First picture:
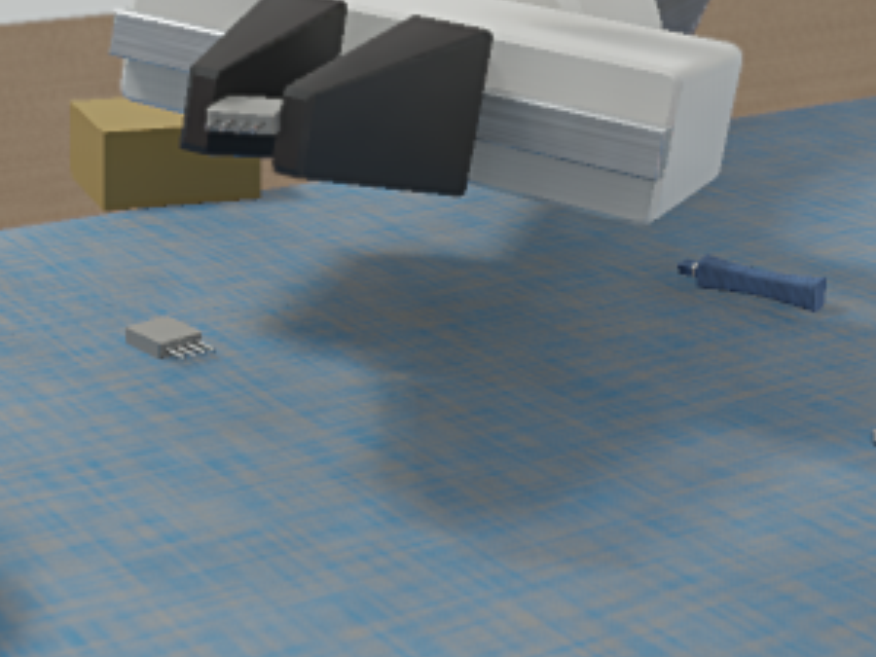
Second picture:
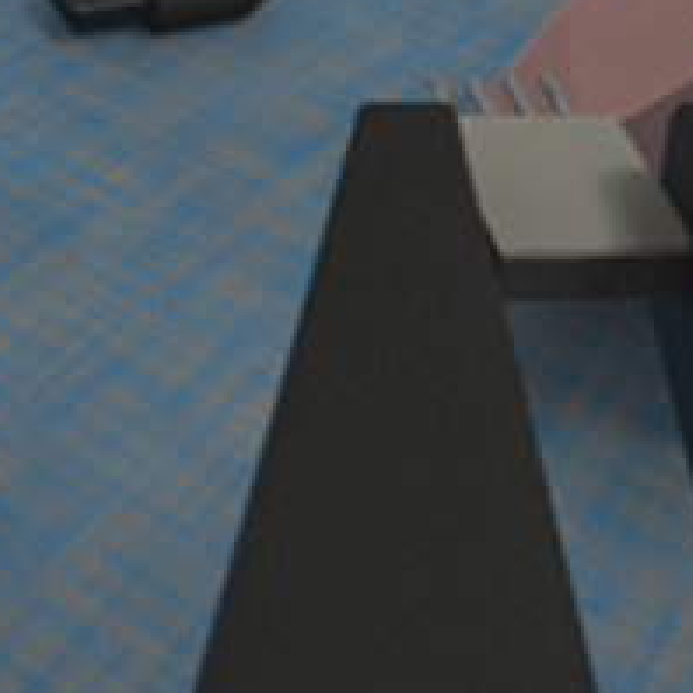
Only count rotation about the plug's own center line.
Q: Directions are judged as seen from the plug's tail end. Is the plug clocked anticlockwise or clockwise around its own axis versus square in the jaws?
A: Clockwise

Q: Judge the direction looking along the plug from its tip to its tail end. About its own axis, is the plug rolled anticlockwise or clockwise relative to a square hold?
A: Anticlockwise

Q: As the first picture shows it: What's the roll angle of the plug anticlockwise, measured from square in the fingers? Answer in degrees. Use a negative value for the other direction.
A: 7

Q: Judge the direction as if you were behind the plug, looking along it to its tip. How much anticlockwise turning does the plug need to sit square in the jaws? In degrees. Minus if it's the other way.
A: 7
